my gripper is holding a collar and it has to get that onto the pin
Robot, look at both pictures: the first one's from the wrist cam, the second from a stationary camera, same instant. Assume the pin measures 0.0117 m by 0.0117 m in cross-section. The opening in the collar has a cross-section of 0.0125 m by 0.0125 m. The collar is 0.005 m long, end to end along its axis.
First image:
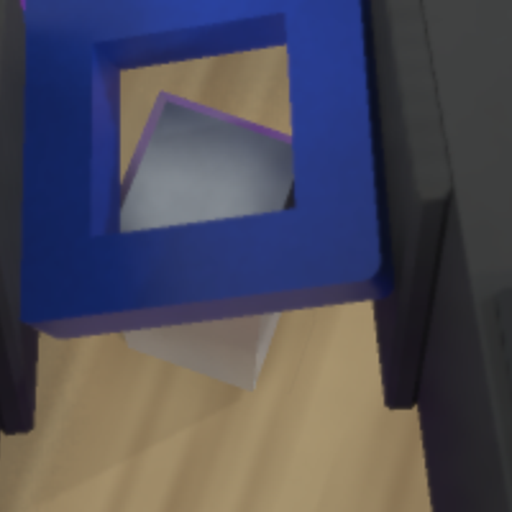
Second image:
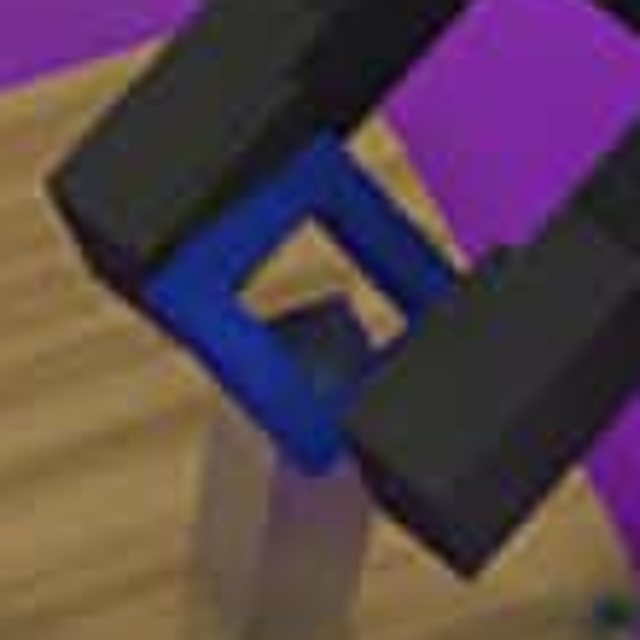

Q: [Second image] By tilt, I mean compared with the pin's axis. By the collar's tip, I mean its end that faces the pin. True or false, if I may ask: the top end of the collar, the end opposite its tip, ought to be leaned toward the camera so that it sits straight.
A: False
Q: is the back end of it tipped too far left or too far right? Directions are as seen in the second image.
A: right
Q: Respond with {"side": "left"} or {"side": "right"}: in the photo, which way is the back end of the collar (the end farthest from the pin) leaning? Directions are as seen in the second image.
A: {"side": "right"}
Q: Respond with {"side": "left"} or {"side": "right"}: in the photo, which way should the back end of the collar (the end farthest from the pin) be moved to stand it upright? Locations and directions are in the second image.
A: {"side": "left"}
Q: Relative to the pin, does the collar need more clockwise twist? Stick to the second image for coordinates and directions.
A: Yes.
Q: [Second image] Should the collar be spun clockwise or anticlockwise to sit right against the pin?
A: clockwise
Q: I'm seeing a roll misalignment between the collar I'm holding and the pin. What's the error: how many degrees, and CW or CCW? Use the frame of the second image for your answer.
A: 23° CCW
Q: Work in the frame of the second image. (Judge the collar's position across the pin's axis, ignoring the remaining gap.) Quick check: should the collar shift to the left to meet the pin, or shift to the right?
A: It should shift to the right.
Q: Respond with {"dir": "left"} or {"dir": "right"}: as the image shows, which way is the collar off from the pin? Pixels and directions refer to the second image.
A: {"dir": "left"}
